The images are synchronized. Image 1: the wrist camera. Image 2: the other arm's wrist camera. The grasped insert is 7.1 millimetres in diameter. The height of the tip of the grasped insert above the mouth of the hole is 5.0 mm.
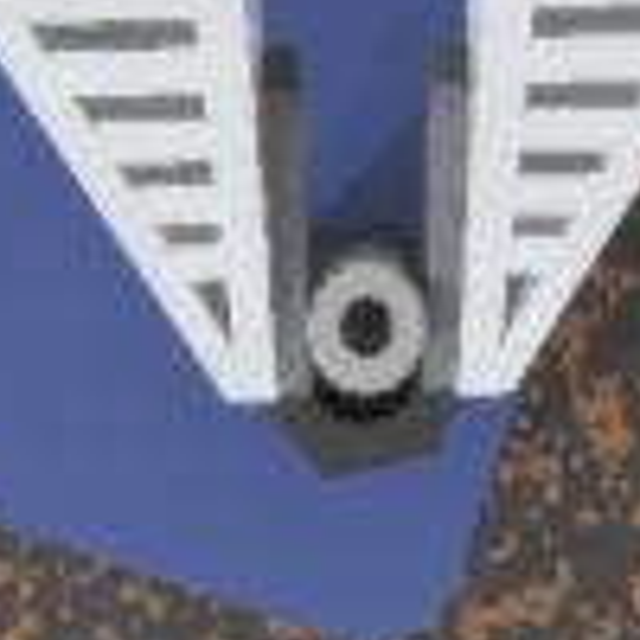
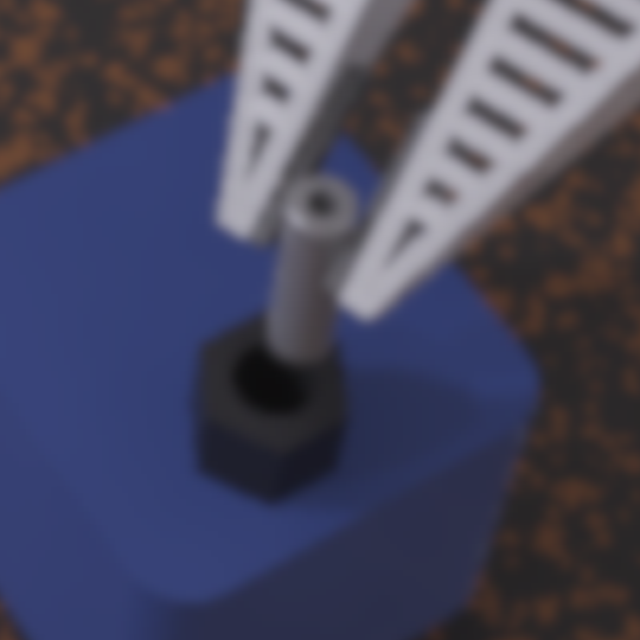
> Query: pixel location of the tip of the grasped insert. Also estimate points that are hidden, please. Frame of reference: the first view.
(366, 304)
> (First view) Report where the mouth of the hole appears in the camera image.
(361, 356)
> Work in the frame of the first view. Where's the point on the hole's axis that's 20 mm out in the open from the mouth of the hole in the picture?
(369, 381)
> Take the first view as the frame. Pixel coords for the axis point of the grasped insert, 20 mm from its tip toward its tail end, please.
(367, 322)
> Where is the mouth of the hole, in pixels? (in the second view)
(273, 379)
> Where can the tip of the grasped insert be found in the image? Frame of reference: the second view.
(300, 333)
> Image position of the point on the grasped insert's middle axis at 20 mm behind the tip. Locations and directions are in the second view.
(318, 226)
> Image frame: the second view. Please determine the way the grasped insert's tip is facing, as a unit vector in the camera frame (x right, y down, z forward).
[0.02, 0.66, 0.75]
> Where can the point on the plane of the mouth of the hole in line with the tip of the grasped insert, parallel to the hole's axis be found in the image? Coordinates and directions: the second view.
(295, 358)
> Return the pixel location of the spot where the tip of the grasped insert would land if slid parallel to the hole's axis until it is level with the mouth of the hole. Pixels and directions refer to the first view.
(365, 300)
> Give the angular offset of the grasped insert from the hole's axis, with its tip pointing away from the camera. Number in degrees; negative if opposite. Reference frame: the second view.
-1
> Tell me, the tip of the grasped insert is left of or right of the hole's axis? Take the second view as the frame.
Right
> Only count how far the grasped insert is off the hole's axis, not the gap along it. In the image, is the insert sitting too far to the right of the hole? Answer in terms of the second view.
Yes
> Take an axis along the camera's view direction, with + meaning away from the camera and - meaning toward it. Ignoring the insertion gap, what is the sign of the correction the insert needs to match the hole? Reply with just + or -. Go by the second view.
-
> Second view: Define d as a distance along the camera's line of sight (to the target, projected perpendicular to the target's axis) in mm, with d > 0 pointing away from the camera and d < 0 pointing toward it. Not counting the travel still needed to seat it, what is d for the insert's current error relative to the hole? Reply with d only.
3.2
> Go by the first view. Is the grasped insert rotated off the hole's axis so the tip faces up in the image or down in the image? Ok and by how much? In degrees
0°
